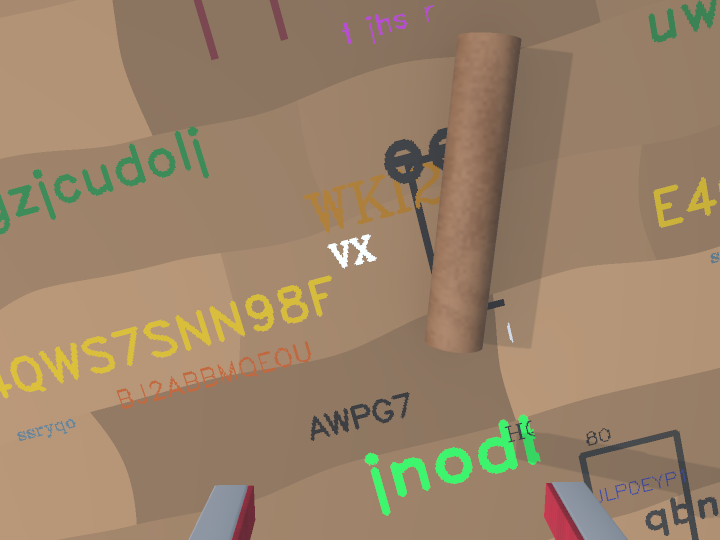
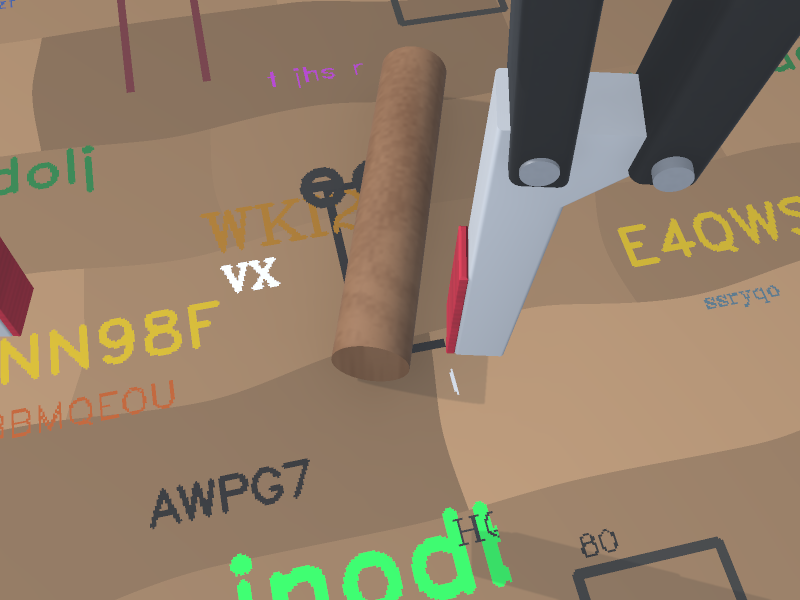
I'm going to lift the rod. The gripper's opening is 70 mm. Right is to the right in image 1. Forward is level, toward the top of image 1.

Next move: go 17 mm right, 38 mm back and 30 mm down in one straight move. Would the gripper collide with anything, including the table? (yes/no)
no
